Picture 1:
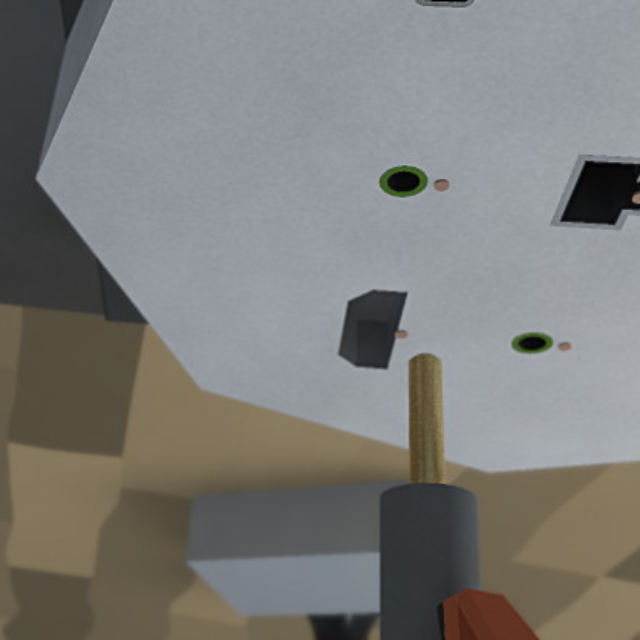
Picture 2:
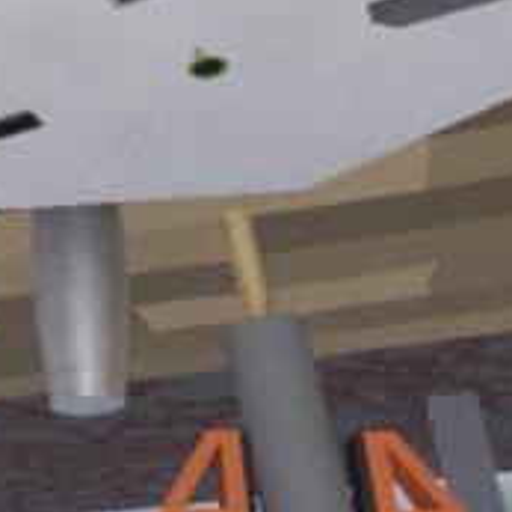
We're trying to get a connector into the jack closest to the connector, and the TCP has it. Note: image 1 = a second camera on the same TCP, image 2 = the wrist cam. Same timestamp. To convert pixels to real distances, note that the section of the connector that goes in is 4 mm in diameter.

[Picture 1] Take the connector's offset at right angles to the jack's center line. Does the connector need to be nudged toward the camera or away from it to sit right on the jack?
Toward it
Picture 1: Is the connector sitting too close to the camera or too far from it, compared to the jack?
Too far
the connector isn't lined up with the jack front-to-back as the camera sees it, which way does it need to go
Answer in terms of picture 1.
forward, toward the camera
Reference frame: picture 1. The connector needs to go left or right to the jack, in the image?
Left
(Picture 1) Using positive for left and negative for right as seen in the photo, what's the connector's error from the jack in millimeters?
-2.5 mm
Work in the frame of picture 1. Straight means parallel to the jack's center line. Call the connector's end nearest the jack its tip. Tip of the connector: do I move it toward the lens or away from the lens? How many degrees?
Away from the lens, 5.3°
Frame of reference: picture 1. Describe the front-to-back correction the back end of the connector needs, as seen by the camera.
Leaning toward the camera
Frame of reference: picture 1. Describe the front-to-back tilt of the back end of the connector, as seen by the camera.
Leaning away from the camera
